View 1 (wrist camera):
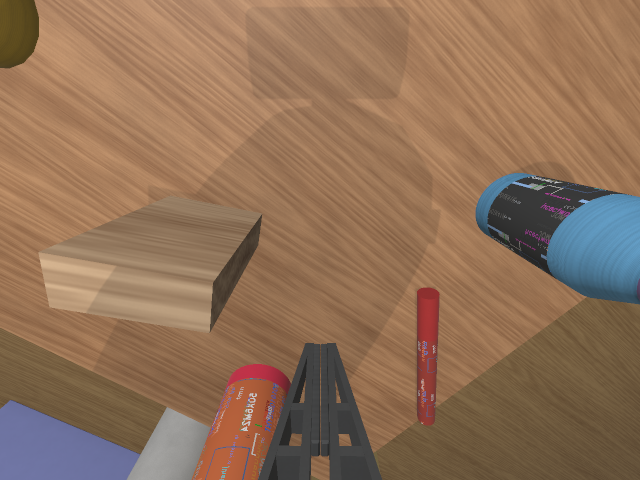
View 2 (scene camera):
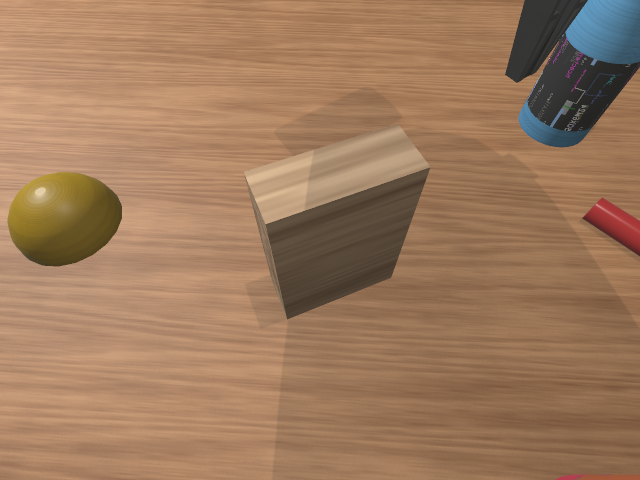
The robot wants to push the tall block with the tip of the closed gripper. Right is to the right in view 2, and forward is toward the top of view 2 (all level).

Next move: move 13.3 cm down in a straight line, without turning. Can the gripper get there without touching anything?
No
